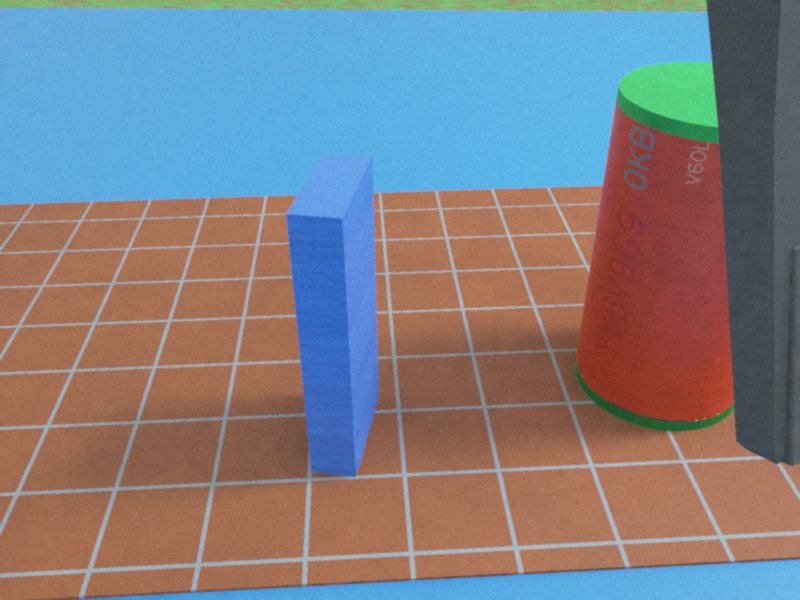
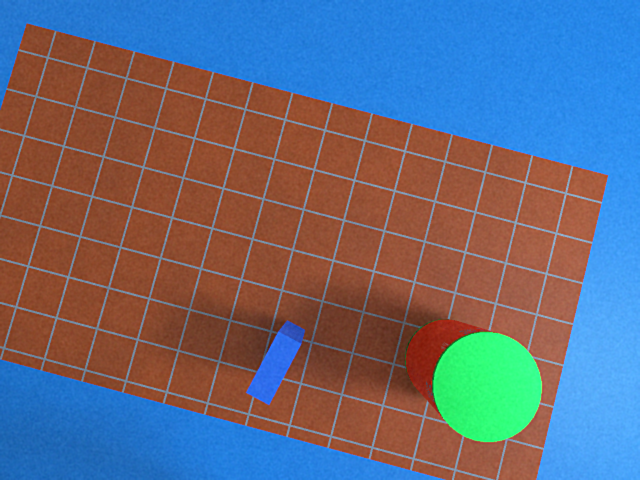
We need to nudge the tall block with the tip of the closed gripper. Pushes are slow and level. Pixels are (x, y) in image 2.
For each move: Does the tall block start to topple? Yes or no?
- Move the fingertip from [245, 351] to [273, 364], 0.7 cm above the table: No
